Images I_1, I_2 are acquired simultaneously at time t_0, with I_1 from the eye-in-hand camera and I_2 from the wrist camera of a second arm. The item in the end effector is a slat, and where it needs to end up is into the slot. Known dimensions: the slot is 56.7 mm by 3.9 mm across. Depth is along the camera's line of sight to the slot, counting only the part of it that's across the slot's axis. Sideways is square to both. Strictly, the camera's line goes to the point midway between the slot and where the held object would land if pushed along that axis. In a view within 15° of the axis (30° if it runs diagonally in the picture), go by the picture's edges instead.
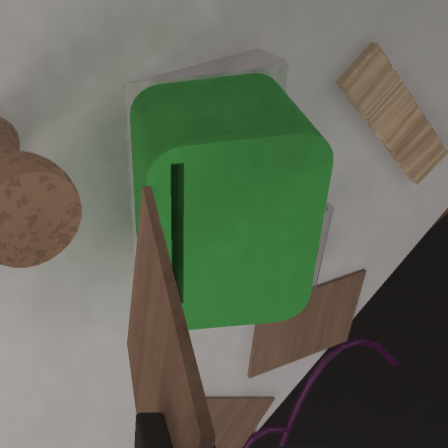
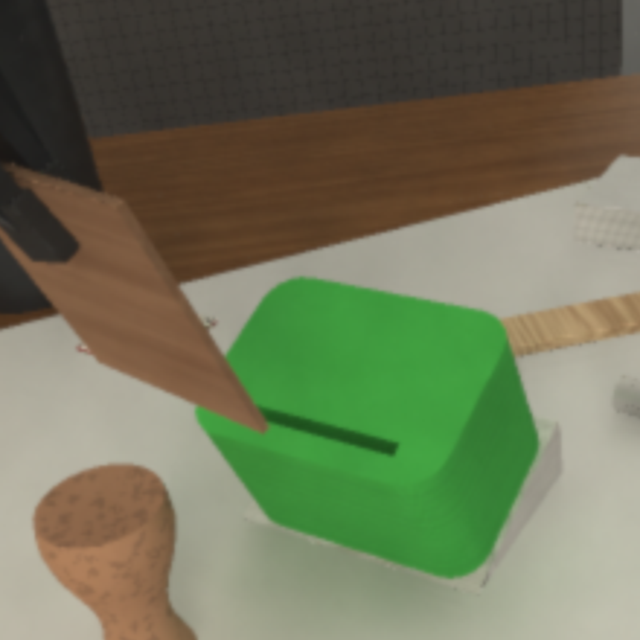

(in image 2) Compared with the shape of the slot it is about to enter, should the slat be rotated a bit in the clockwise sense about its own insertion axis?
No

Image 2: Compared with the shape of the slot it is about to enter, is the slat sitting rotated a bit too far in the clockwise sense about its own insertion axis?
Yes

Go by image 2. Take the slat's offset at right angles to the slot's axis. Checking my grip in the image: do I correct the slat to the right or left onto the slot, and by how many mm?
Right, 20 mm

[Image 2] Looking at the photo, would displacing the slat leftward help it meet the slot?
No

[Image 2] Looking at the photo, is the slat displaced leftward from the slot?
Yes
